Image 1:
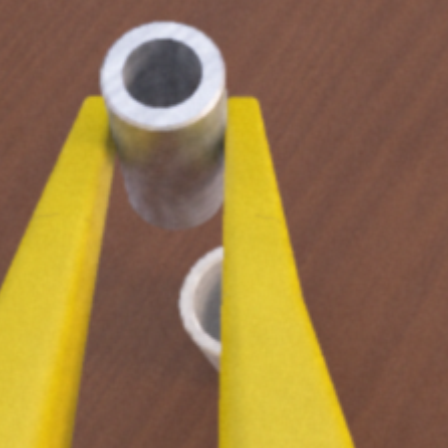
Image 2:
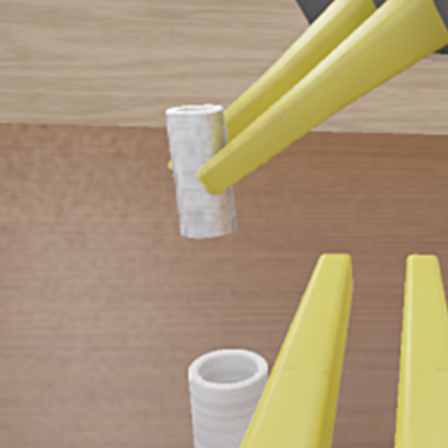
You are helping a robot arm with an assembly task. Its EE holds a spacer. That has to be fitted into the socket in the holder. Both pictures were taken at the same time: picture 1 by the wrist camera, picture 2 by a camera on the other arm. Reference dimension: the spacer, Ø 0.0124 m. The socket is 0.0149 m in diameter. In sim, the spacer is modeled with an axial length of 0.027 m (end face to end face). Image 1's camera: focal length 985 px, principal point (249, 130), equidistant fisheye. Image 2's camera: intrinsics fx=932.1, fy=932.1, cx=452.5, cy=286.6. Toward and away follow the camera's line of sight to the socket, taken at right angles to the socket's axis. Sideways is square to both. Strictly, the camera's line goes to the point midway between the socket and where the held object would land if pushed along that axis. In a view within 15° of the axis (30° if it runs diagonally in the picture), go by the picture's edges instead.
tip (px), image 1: (176, 183)
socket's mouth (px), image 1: (238, 299)
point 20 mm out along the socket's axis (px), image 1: (217, 258)
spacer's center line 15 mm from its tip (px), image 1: (169, 128)
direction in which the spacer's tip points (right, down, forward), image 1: [-0.01, 0.44, 0.90]
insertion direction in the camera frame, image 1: [0.14, 0.44, 0.89]
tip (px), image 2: (209, 230)
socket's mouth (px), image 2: (228, 367)
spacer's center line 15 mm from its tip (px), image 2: (201, 165)
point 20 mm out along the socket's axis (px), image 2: (224, 295)
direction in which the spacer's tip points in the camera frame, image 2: [0.04, 0.95, 0.31]
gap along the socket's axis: 38.1 mm
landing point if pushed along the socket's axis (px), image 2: (218, 375)
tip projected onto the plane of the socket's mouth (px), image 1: (226, 278)
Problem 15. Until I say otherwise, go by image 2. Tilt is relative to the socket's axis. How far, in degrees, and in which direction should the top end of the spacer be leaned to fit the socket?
3° to the right
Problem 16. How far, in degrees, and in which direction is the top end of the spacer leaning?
3° to the left
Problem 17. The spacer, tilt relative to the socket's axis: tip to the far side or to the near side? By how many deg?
8 degrees to the near side
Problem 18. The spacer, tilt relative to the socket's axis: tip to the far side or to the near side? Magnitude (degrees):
8 degrees to the near side
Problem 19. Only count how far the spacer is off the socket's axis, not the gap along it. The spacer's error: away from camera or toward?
Toward the camera.
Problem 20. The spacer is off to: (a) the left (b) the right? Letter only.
a
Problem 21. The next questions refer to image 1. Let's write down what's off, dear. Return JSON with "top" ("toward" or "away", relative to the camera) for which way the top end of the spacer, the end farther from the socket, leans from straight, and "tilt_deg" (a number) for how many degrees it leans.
{"top": "toward", "tilt_deg": 4}
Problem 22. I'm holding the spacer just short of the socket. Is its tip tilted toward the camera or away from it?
Away from the camera.
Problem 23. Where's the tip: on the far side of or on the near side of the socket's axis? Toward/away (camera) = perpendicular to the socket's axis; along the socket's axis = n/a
far side
